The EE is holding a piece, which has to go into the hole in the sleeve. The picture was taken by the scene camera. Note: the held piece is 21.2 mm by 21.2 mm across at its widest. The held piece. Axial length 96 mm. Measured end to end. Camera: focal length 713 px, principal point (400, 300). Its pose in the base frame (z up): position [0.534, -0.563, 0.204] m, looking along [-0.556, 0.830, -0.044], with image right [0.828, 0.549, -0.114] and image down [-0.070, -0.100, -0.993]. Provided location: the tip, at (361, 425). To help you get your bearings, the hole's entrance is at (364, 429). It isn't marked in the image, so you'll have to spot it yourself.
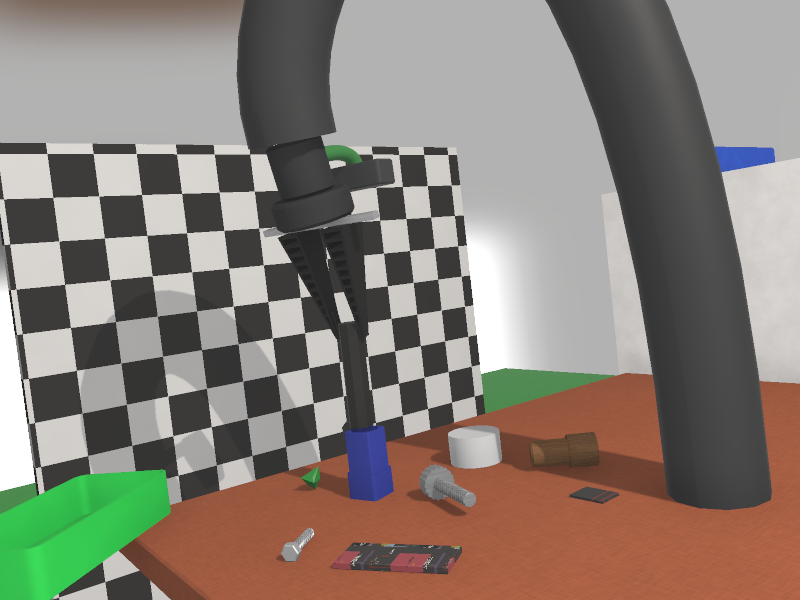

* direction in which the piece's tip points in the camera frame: [0.11, 0.99, 0.07]

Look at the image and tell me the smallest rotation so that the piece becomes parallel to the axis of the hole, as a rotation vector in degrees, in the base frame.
[-1, -1, 0]

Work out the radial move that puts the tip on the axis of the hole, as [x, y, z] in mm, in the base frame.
[6.1, -4.3, 0.0]

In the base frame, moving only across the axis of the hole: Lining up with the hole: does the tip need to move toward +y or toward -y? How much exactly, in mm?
-y, 4.3 mm
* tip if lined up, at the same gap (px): (364, 426)

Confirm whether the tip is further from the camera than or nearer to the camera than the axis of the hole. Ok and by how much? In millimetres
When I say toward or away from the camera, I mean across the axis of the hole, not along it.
Can't tell exactly from this view: probably between 6.0 mm nearer and 12.0 mm further. A closer look or another angle would help.
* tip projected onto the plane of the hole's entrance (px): (362, 427)
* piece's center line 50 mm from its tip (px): (355, 372)
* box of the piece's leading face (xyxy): [350, 422, 373, 428]
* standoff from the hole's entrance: 2.1 mm
